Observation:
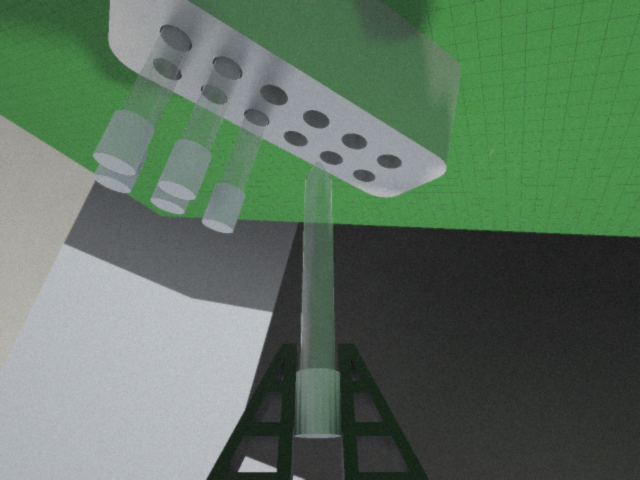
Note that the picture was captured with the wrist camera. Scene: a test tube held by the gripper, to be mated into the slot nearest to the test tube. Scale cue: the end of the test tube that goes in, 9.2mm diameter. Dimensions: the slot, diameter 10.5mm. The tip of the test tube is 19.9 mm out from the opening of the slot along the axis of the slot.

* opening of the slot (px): (316, 119)
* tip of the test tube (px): (318, 163)
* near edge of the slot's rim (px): (318, 111)
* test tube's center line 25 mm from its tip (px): (318, 222)
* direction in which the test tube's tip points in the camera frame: [0.00, -0.86, 0.52]
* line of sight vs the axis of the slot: 54.1 deg
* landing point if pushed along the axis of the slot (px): (331, 118)
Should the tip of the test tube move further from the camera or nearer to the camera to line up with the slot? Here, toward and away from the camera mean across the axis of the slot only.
further
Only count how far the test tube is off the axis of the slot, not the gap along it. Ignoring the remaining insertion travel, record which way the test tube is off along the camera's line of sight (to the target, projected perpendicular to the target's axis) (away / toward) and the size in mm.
Toward, 3.4 mm
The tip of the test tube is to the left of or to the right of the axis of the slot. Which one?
right
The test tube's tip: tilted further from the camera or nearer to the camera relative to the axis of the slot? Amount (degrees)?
13.1 deg further
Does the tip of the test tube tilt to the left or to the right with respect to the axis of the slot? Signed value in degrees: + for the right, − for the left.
-11.5
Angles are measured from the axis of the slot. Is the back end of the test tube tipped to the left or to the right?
right
